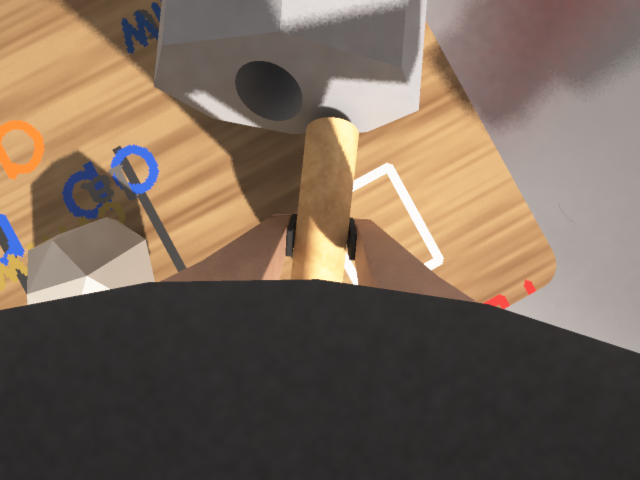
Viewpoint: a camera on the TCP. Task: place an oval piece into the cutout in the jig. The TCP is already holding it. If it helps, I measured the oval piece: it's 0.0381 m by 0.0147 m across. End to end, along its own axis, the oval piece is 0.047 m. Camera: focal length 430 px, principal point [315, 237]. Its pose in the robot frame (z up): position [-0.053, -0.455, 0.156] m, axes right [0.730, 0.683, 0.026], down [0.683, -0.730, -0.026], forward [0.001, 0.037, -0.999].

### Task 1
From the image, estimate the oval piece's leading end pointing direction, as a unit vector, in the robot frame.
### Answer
[-0.60, 0.80, 0.06]
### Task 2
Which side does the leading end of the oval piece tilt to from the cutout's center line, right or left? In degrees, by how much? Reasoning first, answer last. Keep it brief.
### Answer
Leading end at [332, 134]
30 mm back along its center line: [321, 239]
If it were straight, that would be at [323, 239]
The difference has a component of 2.3 px left
At about 3.53 px/mm, that's 2.3 / 3.53 = 0.7 mm
Its tail end leans asin(0.7 / 30) = 1° that way, so its leading end points right
Answer: right, 1°
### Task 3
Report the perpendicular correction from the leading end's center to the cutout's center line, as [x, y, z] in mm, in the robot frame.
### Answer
[-12.8, -10.1, 18.9]
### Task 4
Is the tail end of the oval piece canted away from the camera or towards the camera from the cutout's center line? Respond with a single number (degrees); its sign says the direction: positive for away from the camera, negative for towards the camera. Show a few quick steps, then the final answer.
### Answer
If it were straight, the oval piece would be seen about 75° from end-on
It's seen about 78° from end-on
Its tail end leans 78 - 75 = 3° away from the camera, so its leading end points towards the camera
Answer: 3
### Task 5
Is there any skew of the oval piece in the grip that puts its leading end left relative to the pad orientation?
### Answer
no
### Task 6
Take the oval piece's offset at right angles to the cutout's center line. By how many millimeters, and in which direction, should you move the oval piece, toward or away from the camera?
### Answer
18.5 mm toward the camera
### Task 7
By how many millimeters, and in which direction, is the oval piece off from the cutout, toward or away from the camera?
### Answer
18.5 mm away from the camera
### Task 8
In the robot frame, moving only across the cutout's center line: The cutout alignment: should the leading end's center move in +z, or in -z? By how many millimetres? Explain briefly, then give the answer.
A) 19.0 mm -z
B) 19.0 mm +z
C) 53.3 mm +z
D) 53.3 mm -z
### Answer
Move right ≈ -16.8 mm, along [0.78, 0.62, -0.03]
Move away from the camera ≈ -18.5 mm, along [-0.02, -0.02, -1.00]
z: -16.8 × -0.03 + -18.5 × -1.0 = 19.0 mm
Answer: B
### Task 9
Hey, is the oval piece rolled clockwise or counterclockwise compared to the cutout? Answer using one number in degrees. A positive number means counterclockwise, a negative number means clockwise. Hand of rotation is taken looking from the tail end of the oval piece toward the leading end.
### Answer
2
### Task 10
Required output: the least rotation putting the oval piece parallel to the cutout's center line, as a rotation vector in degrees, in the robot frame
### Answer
[-3, -2, 1]
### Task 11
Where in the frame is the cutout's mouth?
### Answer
[270, 96]
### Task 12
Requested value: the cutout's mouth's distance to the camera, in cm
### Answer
10.8 cm
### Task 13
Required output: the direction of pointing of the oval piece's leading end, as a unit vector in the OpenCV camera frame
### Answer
[0.11, -0.99, -0.03]
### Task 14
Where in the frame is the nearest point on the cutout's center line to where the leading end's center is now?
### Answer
[269, 107]
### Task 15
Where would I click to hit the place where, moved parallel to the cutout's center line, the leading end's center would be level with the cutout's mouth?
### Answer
[333, 125]
